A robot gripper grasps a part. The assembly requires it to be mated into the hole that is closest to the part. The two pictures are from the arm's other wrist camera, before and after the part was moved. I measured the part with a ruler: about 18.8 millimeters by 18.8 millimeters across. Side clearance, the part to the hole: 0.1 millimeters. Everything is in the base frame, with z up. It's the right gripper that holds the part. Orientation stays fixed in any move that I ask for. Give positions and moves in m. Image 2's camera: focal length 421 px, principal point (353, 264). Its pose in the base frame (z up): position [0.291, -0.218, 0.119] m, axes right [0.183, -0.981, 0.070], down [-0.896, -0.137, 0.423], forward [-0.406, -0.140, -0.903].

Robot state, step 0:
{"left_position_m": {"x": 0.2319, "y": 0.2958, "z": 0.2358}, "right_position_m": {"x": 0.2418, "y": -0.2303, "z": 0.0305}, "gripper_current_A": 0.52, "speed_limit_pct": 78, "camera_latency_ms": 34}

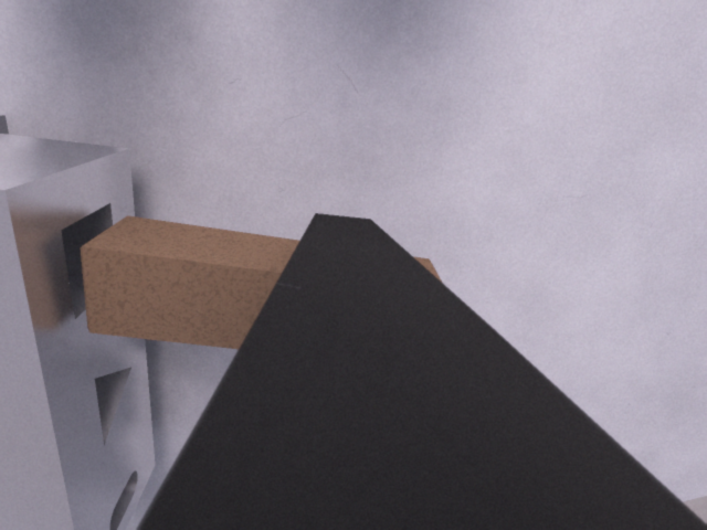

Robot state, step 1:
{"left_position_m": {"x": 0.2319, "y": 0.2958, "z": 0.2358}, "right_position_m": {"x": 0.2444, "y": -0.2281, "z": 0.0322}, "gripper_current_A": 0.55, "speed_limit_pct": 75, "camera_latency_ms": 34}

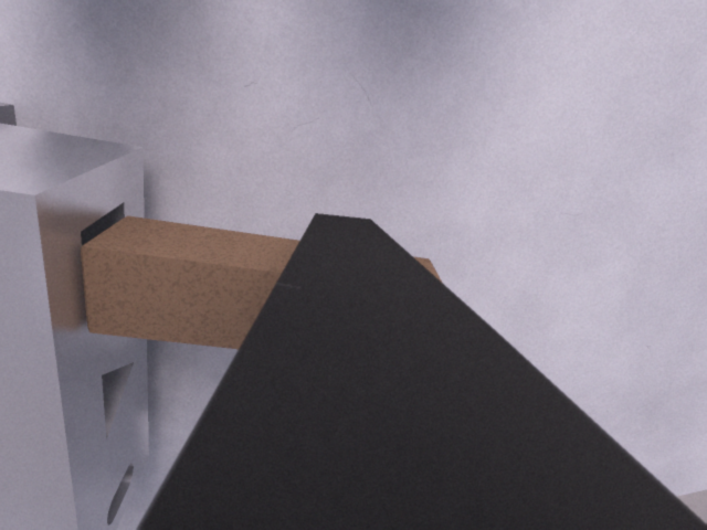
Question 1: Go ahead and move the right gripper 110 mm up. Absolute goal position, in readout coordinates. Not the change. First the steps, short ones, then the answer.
Now at {"x": 0.2444, "y": -0.2281, "z": 0.0322}
Move by {"x": 0.0000, "y": 0.0000, "z": 0.1100}
x: 0.2444 + 0.0000 = 0.2444
y: -0.2281 + 0.0000 = -0.2281
z: 0.0322 + 0.1100 = 0.1422
=> {"x": 0.2444, "y": -0.2281, "z": 0.1422}
